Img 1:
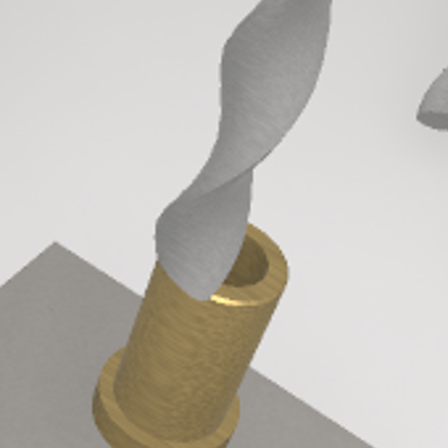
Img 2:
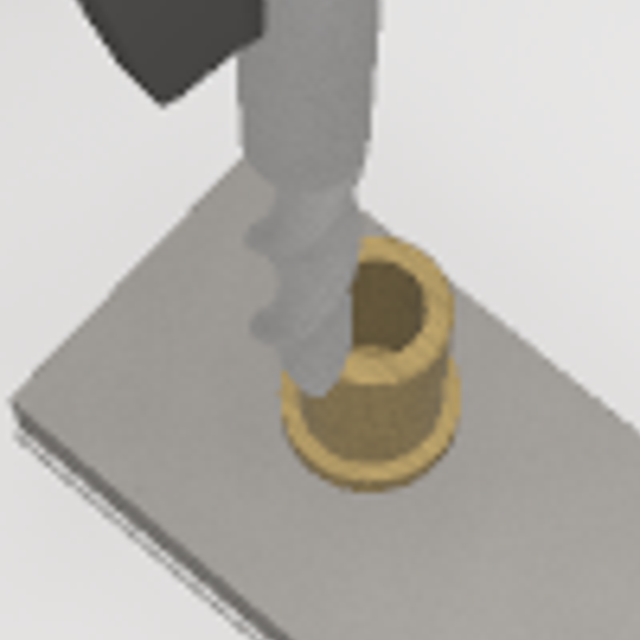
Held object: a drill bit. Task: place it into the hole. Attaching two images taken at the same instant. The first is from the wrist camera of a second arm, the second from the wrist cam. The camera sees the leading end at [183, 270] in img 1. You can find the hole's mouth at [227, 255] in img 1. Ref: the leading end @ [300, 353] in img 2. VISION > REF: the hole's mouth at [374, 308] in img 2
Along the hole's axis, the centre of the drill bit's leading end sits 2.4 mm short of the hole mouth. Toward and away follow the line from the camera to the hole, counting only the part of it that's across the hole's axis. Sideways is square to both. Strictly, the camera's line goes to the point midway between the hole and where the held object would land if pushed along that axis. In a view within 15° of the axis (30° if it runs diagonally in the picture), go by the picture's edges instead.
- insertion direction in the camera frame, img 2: [-0.02, 0.29, 0.96]
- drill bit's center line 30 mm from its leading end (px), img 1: [267, 72]
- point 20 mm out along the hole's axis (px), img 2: [378, 232]
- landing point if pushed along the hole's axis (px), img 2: [300, 361]
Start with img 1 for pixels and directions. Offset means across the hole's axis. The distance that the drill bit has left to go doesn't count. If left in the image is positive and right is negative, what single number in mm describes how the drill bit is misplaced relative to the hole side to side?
+4.3 mm
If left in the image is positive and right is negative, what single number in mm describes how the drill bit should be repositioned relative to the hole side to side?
-4.3 mm
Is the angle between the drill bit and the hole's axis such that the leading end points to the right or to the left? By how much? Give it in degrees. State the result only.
left, 2°
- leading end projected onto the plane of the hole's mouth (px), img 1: [177, 284]
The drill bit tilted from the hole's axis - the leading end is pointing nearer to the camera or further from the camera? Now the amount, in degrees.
further, 2°
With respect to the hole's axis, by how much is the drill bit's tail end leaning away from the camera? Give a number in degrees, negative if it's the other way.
-2
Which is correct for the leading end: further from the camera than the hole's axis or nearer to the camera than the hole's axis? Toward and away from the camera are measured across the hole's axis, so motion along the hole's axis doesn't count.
nearer
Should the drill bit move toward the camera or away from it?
away
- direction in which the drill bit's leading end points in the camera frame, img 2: [-0.04, 0.24, 0.97]
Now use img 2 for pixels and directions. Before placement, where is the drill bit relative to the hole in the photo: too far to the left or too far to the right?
It's too far to the left.
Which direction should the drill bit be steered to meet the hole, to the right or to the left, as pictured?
It should be steered to the right.
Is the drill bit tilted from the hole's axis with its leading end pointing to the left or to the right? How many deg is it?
left, 1°
